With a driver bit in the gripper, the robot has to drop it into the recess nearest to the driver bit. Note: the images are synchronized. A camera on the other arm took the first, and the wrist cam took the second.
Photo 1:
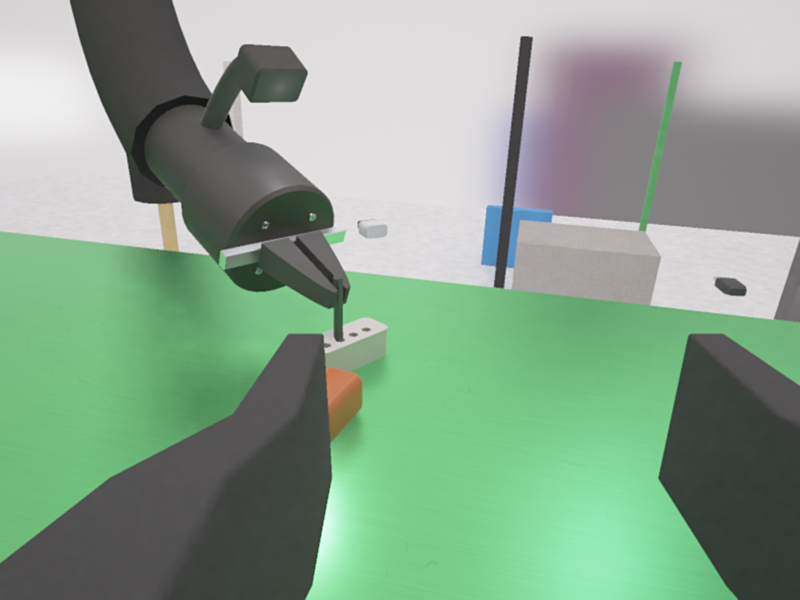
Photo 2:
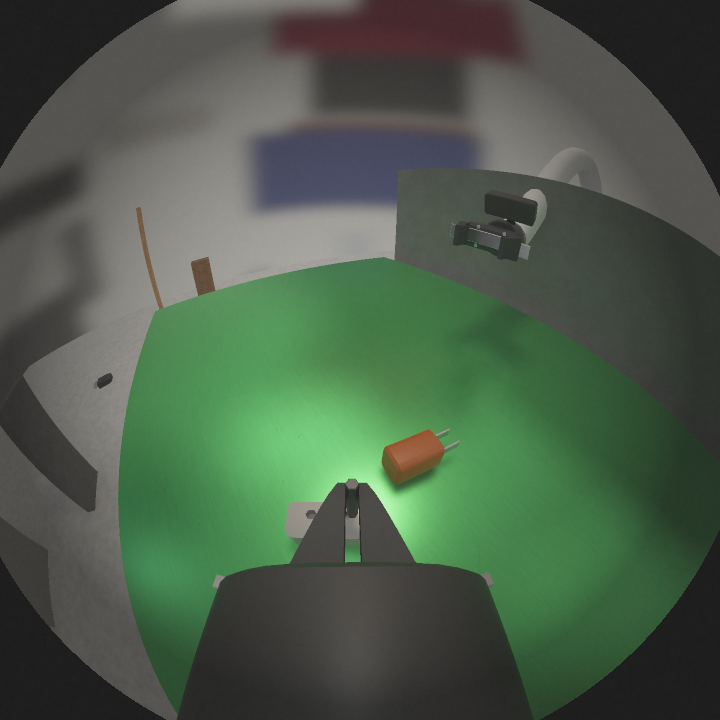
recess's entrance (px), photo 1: (340, 340)
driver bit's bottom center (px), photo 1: (338, 338)
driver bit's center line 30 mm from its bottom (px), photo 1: (337, 292)
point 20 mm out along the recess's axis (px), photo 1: (339, 310)
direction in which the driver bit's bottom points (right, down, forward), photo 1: [-0.04, 0.92, 0.39]
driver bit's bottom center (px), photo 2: (352, 513)
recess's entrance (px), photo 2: (350, 514)
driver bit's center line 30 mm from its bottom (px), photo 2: (352, 492)
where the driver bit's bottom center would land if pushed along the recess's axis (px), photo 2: (352, 514)
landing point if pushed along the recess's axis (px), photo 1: (338, 340)
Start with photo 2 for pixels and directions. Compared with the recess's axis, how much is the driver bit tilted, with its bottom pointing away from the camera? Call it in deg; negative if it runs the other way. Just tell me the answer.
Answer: 0
